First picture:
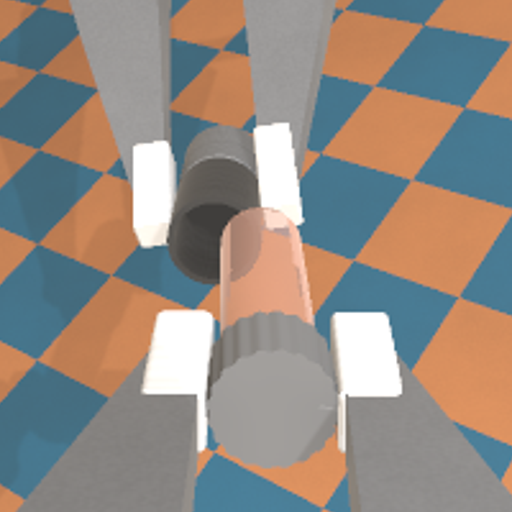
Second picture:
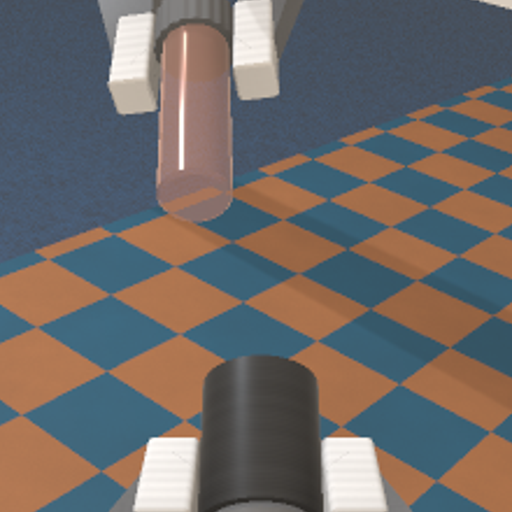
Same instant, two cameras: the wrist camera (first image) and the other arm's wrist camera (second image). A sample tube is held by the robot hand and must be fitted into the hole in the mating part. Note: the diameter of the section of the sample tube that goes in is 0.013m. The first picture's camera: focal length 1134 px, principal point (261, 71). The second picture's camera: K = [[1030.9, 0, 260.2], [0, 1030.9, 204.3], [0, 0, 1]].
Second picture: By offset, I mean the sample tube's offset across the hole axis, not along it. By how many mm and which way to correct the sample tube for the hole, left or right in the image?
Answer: 11.6 mm right
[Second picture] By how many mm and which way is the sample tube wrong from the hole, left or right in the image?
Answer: 11.6 mm left
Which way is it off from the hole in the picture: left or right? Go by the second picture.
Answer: Left
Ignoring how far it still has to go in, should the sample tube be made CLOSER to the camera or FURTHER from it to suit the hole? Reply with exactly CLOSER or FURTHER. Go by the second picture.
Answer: FURTHER
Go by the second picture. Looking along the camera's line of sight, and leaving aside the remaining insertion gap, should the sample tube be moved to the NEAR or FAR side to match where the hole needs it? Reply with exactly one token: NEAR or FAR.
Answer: FAR
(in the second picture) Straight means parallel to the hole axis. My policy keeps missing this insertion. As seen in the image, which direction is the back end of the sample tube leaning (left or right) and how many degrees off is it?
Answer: Left, 2.2 degrees
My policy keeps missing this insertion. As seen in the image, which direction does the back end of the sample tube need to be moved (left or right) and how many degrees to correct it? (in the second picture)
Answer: Right, 2.2 degrees
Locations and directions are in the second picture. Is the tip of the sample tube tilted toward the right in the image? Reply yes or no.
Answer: yes
